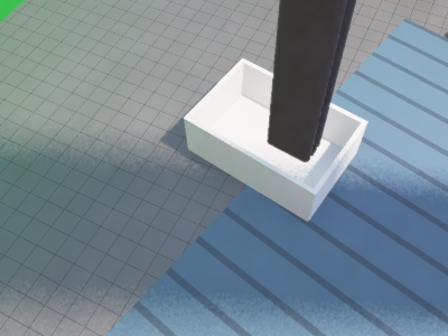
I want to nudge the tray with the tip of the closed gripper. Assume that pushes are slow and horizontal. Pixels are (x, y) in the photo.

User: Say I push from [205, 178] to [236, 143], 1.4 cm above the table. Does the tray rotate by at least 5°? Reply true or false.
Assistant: true
